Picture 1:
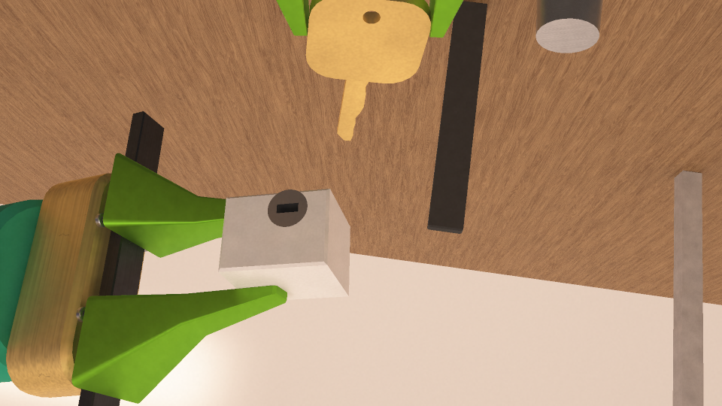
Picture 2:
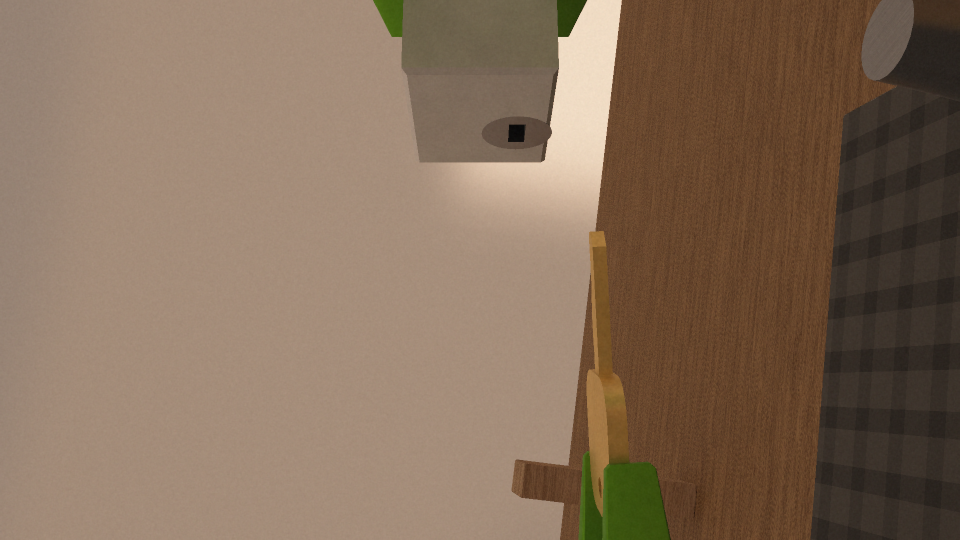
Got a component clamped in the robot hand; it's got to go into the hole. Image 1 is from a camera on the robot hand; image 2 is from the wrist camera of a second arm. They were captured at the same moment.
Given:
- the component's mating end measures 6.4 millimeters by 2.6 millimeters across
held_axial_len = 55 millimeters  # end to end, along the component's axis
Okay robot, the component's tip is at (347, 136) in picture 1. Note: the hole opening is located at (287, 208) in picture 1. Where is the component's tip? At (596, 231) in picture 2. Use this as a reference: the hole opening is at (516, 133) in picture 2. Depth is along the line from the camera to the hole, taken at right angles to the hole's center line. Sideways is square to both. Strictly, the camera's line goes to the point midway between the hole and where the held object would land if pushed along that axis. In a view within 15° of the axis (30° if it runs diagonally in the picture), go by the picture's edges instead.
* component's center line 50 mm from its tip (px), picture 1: (371, 10)
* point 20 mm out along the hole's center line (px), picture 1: (265, 176)
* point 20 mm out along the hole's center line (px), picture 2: (518, 239)
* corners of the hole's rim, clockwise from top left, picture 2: (509, 124), (525, 124), (524, 141), (507, 141)
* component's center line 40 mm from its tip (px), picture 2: (606, 437)
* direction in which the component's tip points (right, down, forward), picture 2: [-0.05, -1.00, -0.01]
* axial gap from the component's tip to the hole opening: 10.7 mm
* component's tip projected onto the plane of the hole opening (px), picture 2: (594, 181)
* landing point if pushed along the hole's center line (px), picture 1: (355, 155)
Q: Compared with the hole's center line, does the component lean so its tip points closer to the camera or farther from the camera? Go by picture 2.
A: closer
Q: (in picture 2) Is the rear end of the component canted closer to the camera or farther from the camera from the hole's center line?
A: farther
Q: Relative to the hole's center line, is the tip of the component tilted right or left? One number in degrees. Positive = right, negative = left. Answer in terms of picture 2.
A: -1
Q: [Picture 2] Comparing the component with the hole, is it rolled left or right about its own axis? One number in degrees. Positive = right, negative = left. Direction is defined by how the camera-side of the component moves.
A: 0
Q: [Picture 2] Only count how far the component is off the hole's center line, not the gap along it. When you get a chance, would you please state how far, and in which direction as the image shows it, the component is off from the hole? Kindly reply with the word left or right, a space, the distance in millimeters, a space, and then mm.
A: right 14.1 mm
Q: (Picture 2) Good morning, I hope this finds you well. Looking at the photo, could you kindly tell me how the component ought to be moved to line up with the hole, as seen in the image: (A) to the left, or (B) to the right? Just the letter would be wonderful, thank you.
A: A
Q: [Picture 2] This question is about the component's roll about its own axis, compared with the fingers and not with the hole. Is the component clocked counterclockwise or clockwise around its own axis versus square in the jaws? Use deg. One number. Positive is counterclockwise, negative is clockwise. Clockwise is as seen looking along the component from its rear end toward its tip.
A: 0
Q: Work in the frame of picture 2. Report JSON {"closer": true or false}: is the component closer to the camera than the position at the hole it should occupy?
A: {"closer": false}
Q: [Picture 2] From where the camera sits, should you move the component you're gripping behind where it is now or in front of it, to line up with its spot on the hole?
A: In front
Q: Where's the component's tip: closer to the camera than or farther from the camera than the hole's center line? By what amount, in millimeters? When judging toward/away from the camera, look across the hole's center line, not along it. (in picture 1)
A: farther, 5.1 mm
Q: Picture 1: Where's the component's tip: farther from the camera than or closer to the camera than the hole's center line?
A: farther
